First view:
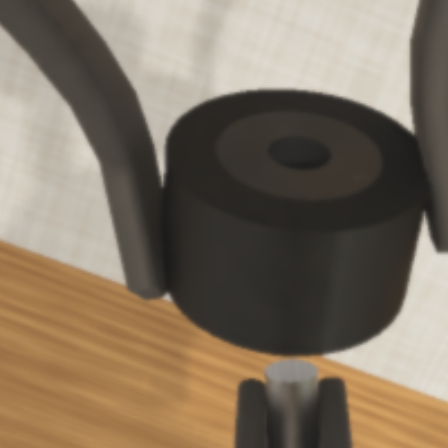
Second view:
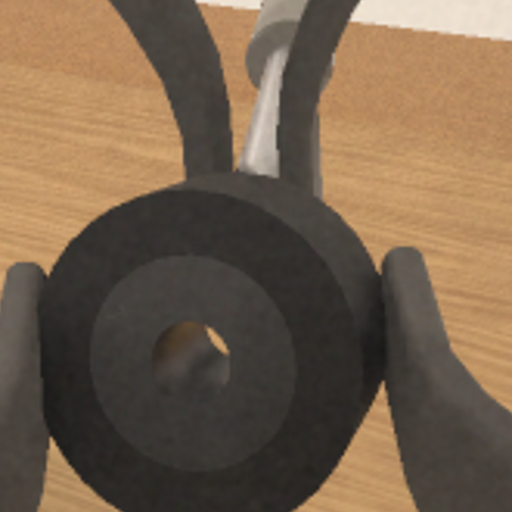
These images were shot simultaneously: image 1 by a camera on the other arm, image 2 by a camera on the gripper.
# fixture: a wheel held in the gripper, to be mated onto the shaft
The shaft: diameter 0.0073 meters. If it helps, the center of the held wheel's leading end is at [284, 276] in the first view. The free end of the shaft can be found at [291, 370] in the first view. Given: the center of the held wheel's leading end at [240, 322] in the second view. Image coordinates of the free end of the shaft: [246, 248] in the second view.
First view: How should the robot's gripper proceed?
Swing the wheel's tail end 7° to the left and 19° further from the camera, pivoting on its leading end. Move the wheel 0.5 mm to the right and 2.3 mm nearer to the camera. Then guide it straight on.
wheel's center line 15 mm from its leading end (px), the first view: [296, 182]
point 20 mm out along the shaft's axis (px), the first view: [287, 228]
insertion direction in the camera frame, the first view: [0.02, 0.94, 0.34]
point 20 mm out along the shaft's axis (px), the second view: [225, 339]
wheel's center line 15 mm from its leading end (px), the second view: [202, 353]
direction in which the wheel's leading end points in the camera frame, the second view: [0.29, -0.01, 0.96]
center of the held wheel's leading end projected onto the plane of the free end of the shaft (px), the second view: [252, 266]
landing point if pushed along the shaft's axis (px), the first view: [287, 363]
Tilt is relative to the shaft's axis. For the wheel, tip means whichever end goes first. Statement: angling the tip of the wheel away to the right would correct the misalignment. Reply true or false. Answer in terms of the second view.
false
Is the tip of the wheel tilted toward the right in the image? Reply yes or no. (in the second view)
yes
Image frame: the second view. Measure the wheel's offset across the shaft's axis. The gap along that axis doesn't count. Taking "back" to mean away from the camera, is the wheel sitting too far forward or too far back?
too far back
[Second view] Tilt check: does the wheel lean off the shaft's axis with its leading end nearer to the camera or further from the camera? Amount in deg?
further, 17°
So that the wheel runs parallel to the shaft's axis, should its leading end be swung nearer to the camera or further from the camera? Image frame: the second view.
nearer
